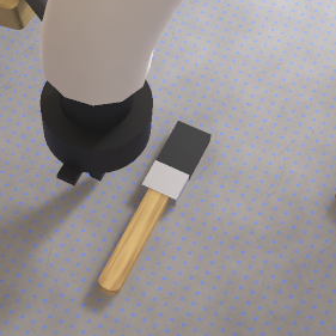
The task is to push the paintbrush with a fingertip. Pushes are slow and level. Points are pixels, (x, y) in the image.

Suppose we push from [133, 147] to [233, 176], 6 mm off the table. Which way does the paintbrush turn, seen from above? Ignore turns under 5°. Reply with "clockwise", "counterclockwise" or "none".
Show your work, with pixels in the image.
In the image, it goes mostly right.
The center of mass is at [157, 198].
The push's line passes above the center of mass.
Pushing right, above the center of mass, turns it clockwise.
Answer: clockwise
